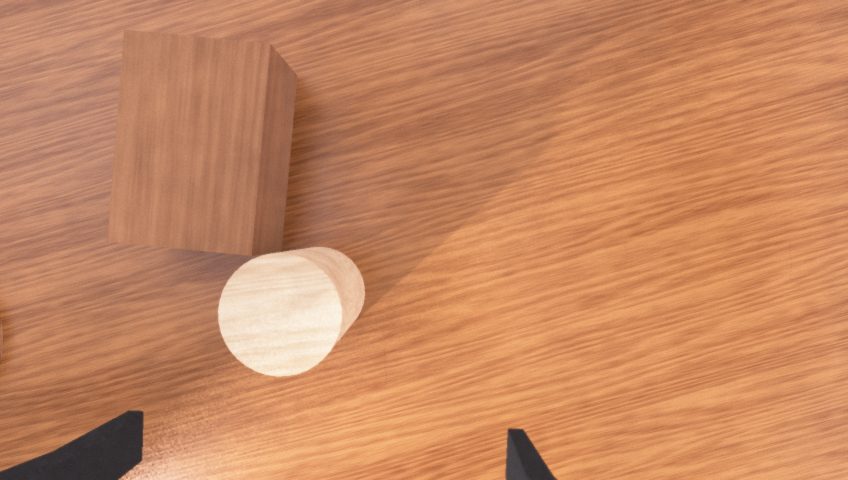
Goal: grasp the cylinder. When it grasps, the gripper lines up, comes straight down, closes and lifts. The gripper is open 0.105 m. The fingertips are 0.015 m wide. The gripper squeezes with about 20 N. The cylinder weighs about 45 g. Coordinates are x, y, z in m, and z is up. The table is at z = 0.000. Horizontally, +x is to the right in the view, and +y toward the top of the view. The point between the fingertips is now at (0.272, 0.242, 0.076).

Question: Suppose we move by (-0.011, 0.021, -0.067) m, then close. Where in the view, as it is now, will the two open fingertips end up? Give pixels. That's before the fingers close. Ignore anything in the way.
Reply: (221, 314) and (453, 325)

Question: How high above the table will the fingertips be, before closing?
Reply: 0.009 m

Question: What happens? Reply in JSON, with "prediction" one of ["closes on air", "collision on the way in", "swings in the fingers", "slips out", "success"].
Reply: {"prediction": "success"}

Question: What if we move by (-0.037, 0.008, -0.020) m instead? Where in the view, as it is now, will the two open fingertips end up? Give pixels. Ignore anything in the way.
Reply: (75, 381) and (385, 396)

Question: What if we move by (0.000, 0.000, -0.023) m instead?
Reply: (189, 402) and (493, 417)

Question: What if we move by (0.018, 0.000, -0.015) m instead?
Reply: (230, 413) and (554, 428)

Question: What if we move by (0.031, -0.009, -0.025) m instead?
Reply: (280, 425) and (581, 439)
